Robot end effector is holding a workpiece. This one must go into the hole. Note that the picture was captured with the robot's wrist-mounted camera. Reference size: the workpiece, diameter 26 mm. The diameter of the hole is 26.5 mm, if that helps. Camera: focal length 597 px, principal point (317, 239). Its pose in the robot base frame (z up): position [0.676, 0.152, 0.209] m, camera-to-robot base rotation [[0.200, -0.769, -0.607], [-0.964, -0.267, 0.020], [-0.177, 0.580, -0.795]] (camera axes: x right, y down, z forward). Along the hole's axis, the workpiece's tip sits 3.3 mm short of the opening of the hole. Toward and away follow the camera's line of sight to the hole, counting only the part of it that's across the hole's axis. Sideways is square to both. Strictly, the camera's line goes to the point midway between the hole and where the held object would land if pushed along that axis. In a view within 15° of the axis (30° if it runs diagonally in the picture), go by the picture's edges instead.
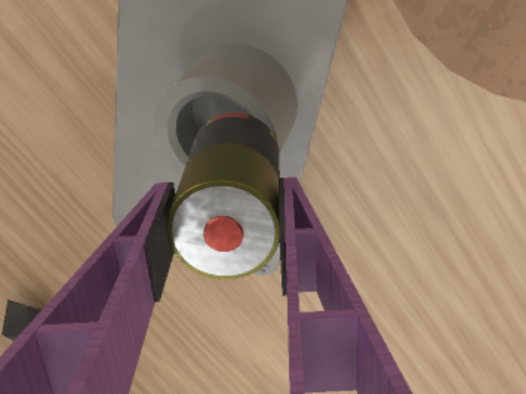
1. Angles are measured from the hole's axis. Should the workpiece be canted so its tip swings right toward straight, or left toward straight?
Right
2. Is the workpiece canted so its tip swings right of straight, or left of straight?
Left
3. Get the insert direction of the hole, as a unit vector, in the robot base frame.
[0.00, 0.00, -1.00]
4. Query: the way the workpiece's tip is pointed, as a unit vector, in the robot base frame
[-0.16, 0.21, -0.96]
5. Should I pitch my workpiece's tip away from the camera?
No.
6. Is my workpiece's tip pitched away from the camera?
Yes.
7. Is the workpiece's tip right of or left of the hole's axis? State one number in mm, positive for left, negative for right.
-8
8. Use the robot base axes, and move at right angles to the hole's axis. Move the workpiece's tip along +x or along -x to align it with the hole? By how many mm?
+x, 1 mm
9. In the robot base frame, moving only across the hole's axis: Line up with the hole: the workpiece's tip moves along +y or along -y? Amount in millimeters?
+y, 8 mm
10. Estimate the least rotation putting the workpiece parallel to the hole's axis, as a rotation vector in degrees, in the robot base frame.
[-12, -9, 0]
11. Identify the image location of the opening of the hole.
(215, 138)
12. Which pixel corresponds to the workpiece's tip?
(236, 153)
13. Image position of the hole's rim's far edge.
(196, 168)
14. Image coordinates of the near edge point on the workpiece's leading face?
(258, 118)
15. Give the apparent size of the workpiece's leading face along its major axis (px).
87 px
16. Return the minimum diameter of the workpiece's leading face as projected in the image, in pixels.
80 px
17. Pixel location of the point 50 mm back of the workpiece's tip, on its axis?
(223, 232)
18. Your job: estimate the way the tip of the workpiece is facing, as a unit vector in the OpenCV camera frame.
[-0.06, -0.49, 0.87]
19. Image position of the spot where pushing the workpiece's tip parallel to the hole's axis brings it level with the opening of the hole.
(239, 148)
